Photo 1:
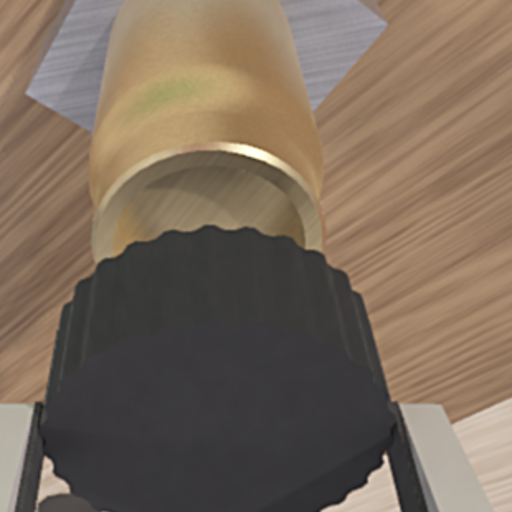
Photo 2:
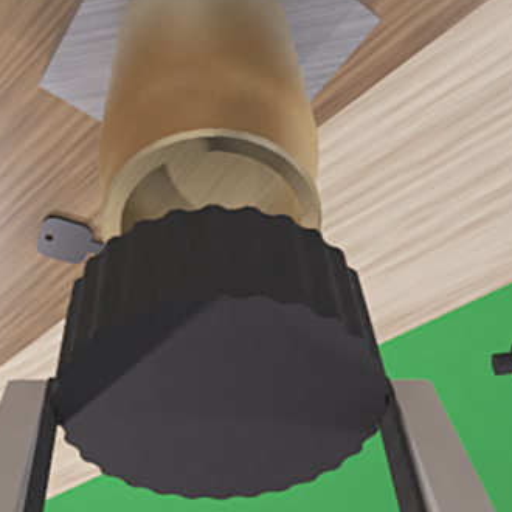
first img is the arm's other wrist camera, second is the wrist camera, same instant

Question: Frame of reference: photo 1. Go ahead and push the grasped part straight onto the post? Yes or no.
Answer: Yes. It's lined up and straight, so guide it straight on.
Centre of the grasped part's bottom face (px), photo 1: (212, 352)
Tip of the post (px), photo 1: (208, 250)
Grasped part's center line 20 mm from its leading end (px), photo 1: (216, 439)
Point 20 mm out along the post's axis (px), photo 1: (211, 314)
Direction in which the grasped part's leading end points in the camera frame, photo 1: [0.00, -0.72, 0.70]
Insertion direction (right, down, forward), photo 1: [0.00, -0.72, 0.70]
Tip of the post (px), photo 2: (210, 232)
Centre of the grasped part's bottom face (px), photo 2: (215, 325)
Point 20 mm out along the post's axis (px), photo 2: (213, 291)
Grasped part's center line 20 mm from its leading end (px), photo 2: (219, 407)
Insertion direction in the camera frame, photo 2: [0.00, -0.72, 0.70]
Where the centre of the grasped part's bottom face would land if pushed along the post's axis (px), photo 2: (211, 231)
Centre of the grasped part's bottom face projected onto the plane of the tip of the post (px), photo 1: (208, 251)
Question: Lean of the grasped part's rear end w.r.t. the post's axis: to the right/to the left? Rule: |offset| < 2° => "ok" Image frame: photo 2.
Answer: ok
